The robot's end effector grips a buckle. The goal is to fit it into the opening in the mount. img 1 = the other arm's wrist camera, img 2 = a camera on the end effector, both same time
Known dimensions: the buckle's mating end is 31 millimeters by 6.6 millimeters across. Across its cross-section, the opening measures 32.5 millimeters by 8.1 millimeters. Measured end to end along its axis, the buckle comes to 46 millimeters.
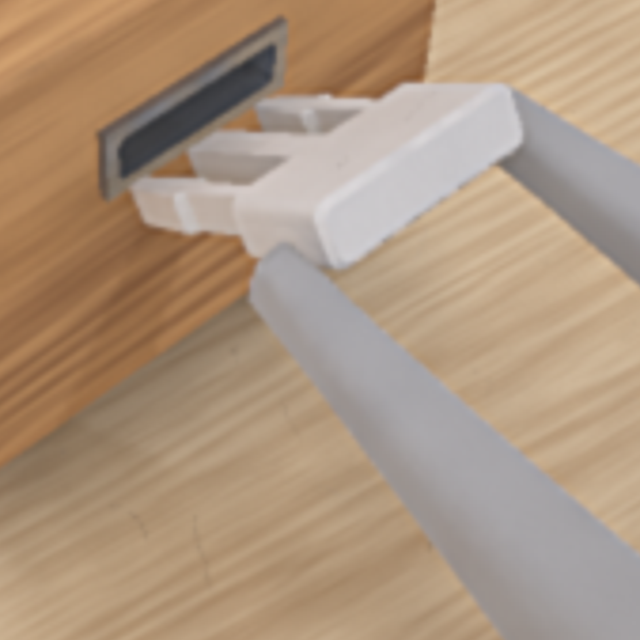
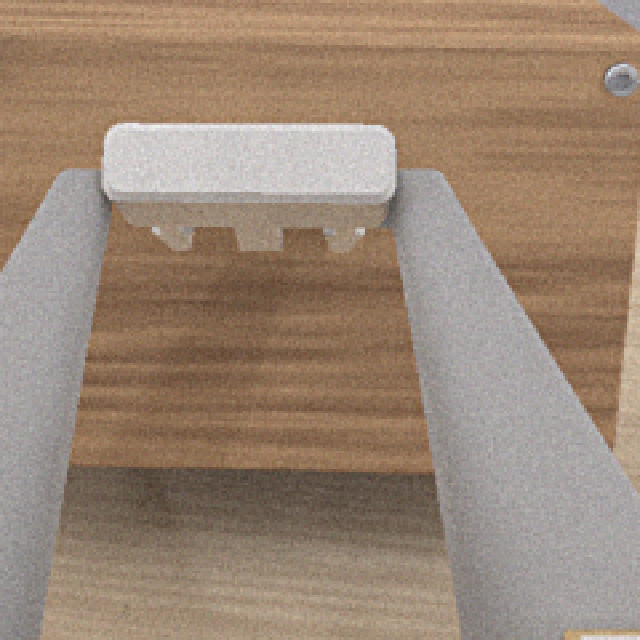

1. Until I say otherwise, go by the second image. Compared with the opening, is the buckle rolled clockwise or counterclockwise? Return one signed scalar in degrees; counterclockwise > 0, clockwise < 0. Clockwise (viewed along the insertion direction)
+1
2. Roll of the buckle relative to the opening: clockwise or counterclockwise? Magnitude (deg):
counterclockwise, 1°
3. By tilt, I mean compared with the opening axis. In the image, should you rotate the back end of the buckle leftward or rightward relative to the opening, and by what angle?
Rightward, 2°
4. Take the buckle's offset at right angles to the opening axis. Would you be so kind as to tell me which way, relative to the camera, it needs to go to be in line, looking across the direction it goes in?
Toward the camera
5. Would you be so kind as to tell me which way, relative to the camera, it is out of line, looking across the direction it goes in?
Away from the camera
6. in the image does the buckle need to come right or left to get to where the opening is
right
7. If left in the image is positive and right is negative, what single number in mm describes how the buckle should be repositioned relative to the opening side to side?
-2.6 mm
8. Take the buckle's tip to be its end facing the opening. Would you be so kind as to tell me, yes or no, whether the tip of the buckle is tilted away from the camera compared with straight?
Yes
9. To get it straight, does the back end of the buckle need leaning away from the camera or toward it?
Away from the camera
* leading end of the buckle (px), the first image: (208, 159)
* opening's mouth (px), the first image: (198, 110)
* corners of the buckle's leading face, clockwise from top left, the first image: (129, 185), (268, 96), (283, 135), (145, 225)
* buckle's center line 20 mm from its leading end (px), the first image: (293, 165)
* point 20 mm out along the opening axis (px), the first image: (298, 175)
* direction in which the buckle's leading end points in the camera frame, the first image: [-0.47, -0.14, 0.87]
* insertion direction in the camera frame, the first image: [-0.63, -0.54, 0.56]
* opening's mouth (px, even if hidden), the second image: (277, 187)
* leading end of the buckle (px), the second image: (261, 229)
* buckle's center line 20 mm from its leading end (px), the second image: (256, 204)
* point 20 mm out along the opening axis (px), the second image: (278, 234)
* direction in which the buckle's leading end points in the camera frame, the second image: [0.04, 0.27, 0.96]
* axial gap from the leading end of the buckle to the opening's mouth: 4.5 mm
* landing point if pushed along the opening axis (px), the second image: (261, 219)
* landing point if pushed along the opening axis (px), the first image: (186, 145)
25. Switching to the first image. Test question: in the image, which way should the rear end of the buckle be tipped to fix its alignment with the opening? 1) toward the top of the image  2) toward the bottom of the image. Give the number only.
2
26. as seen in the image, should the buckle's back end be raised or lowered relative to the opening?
it should be lowered.
